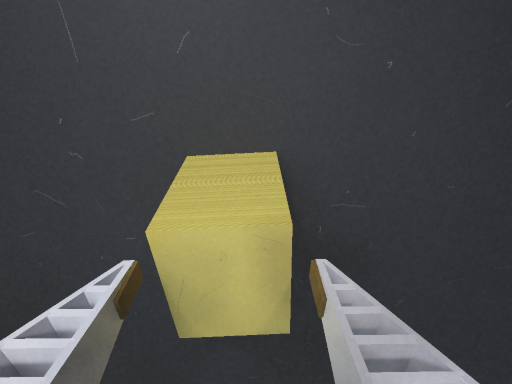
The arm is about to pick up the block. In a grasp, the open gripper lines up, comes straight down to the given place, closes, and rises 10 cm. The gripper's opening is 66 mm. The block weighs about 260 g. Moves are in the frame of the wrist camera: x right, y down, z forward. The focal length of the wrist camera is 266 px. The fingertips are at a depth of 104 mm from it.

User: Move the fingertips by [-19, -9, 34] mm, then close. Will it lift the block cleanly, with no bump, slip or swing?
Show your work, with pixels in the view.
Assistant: Open fingertips: [132, 232] and [259, 232]
Their height above the table: 48 mm
Way in: a finger hits the block at [264, 266].
Answer: No.
